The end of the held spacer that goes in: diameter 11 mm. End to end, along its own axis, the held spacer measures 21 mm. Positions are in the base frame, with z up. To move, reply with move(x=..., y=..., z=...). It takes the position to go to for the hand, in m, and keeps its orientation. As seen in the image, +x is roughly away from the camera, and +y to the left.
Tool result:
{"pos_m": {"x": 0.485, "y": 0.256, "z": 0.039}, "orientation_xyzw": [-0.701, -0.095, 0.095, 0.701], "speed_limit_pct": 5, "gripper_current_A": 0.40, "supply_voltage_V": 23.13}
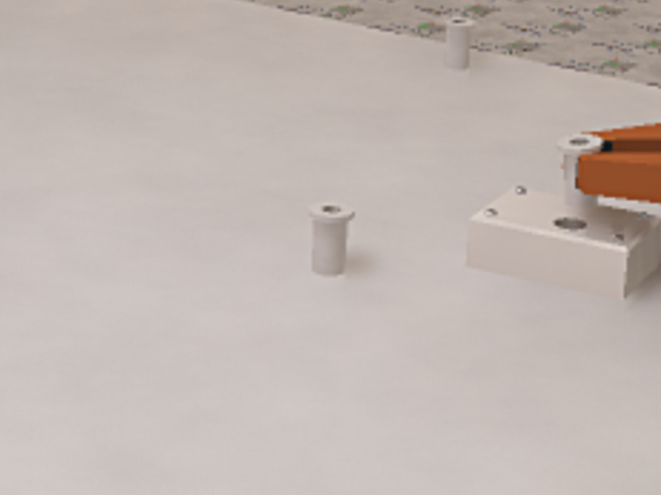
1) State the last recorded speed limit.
5%

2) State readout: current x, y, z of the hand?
{"x": 0.485, "y": 0.256, "z": 0.039}
